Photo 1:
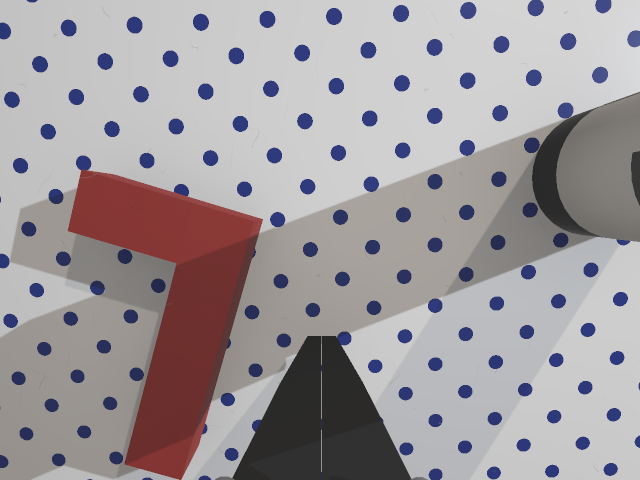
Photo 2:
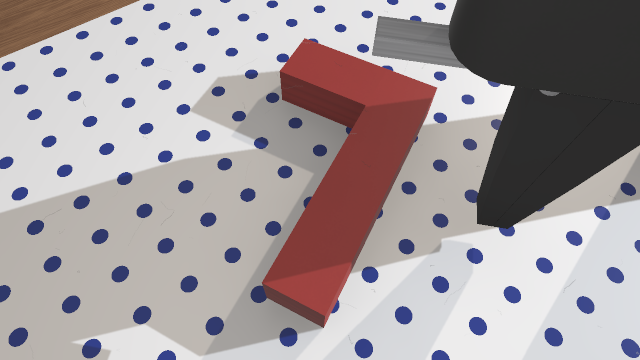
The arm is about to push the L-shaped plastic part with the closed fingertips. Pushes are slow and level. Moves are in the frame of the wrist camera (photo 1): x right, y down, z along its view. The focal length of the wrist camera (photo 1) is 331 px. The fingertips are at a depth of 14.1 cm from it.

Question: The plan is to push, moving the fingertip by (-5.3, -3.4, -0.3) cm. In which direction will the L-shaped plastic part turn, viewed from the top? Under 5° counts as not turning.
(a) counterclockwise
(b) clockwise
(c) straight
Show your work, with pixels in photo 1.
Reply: The push goes from (321, 347) to (194, 269).
In photo 1, it goes mostly left.
The center of mass is at (181, 305).
The push's line passes above the center of mass.
Pushing left, above the center of mass, turns it counterclockwise.
Answer: a
